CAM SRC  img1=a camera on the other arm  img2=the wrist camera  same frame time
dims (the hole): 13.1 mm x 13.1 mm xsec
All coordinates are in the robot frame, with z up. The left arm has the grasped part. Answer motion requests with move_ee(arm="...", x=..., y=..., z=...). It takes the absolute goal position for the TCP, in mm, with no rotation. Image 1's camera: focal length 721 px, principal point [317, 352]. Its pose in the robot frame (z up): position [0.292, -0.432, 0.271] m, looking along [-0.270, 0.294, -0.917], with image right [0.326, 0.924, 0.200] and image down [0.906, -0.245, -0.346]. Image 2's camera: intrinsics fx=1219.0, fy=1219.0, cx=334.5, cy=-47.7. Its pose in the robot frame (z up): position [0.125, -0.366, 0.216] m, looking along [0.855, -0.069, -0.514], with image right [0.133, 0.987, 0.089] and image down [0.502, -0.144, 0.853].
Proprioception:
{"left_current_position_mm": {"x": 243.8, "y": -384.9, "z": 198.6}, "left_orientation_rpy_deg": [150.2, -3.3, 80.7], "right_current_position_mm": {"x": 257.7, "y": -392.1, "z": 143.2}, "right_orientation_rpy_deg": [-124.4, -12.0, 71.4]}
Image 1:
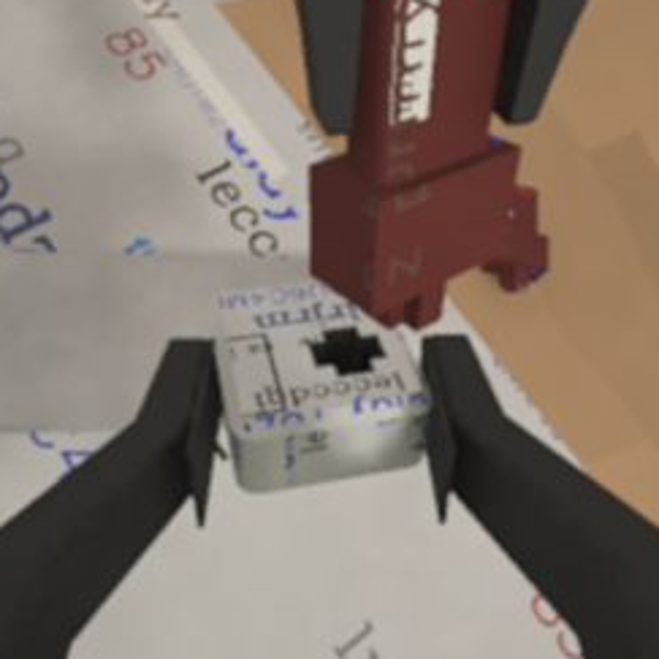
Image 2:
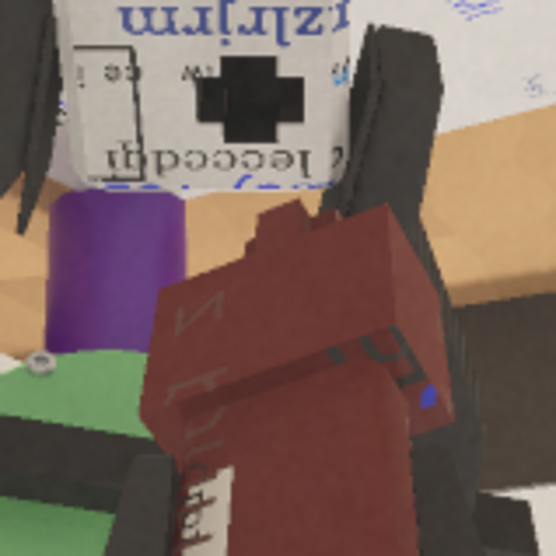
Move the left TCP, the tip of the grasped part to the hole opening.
move_ee(arm="left", x=242.7, y=-389.6, z=181.1)
